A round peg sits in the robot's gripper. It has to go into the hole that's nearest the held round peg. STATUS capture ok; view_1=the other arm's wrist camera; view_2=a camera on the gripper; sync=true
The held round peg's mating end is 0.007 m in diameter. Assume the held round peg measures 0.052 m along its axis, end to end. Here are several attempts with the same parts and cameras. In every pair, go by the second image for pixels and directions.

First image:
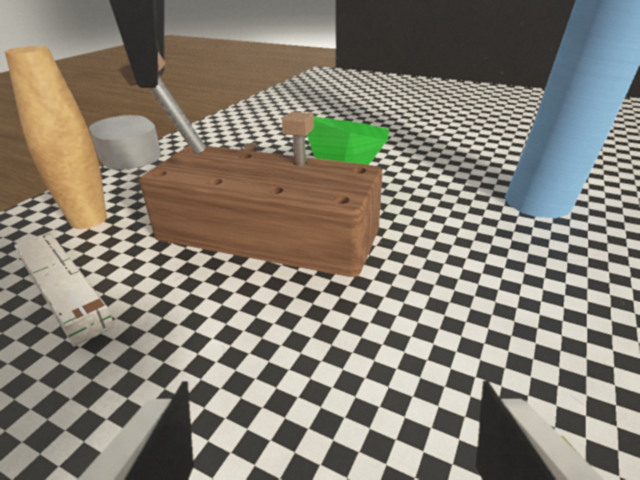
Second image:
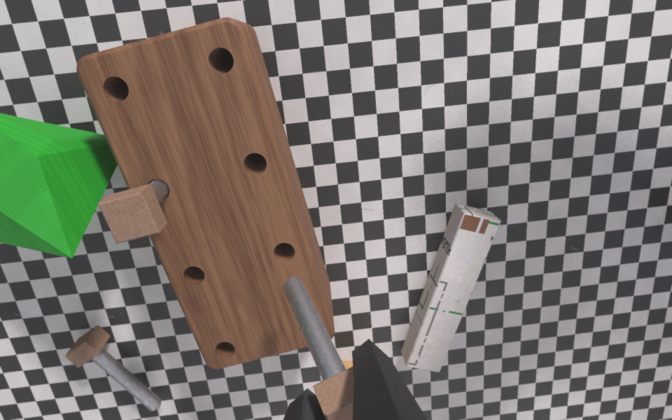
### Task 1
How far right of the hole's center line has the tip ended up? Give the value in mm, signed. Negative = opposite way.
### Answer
3.5
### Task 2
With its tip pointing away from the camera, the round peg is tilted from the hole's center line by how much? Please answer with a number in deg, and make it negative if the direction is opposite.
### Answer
-12
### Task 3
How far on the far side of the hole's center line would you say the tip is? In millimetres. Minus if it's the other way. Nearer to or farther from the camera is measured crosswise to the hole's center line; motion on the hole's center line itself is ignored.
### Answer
2.6
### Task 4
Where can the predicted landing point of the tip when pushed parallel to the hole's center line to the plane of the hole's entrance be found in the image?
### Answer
(292, 259)

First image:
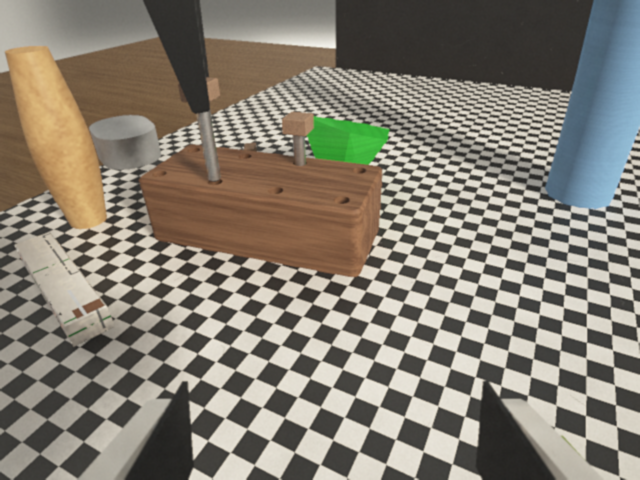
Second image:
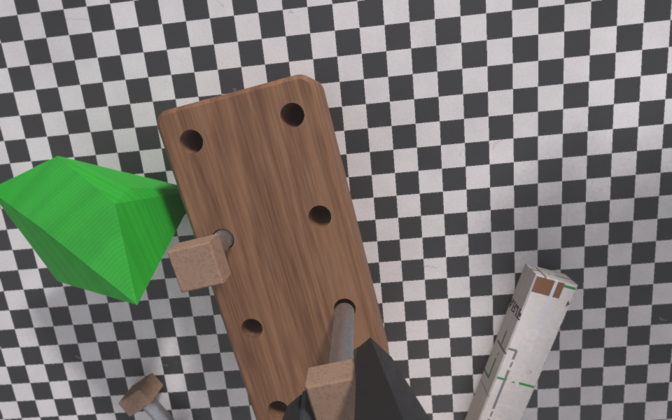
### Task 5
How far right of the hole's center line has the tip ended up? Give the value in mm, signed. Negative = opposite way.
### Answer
0.0
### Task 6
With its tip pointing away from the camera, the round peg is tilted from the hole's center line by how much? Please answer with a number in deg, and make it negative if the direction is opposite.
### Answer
0
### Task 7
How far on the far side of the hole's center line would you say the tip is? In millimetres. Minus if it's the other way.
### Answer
0.0
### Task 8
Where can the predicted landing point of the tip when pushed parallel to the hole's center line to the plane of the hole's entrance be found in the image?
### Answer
(344, 308)

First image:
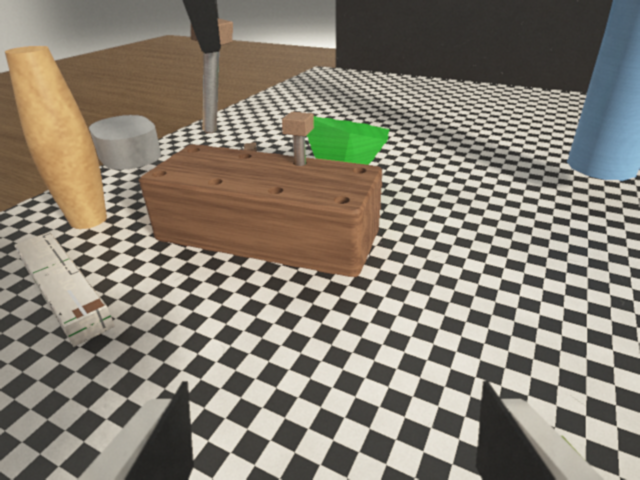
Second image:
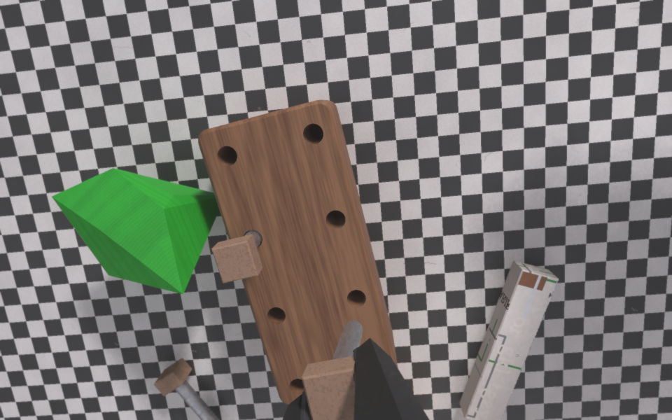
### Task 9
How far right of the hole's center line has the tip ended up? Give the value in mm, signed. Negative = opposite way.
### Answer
-1.0
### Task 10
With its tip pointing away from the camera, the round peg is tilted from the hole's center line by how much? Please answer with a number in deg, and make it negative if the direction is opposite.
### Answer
9
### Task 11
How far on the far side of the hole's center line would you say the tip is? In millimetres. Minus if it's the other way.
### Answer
-1.1
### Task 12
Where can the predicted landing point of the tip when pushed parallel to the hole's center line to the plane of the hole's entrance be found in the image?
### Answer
(354, 296)

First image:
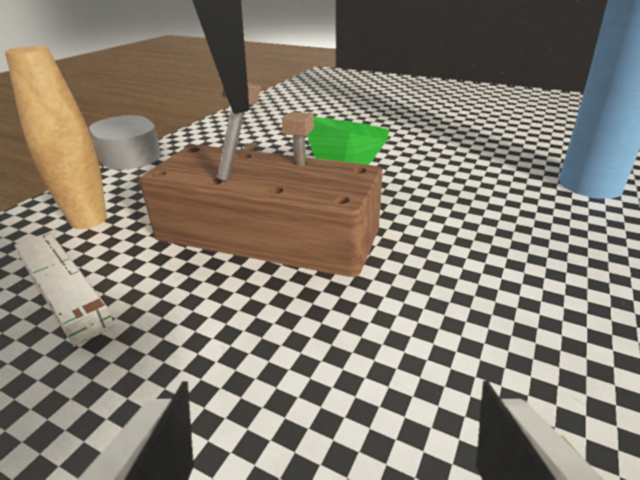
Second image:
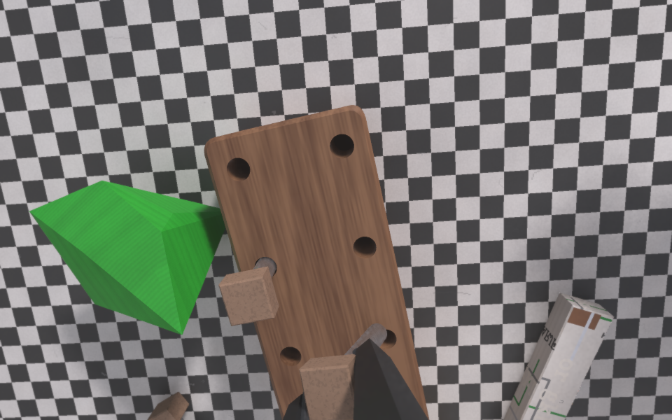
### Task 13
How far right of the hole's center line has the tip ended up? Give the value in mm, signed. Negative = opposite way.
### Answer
-2.3
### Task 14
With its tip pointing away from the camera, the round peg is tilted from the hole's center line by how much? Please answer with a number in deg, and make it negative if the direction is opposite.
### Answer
13
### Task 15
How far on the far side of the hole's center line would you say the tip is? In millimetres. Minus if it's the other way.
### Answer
-3.6
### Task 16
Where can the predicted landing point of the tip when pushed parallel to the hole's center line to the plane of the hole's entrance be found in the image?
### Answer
(378, 330)

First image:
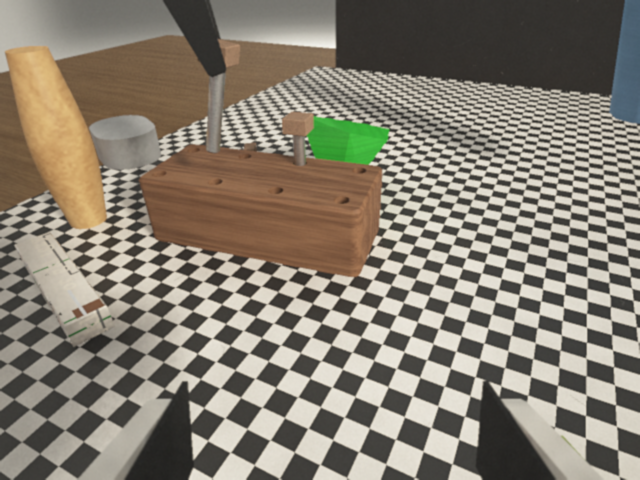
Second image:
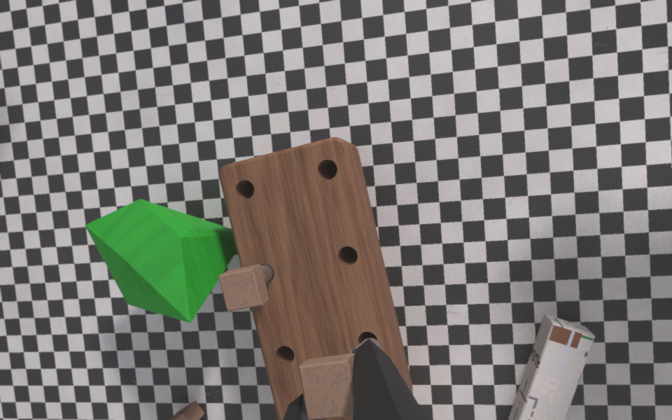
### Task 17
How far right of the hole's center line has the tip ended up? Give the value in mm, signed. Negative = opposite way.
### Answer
2.0
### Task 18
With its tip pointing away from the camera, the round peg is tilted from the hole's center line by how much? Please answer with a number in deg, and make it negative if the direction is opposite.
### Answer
8
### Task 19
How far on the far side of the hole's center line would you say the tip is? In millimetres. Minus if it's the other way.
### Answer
-6.2
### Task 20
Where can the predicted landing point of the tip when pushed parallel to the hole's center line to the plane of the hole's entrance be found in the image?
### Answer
(375, 328)
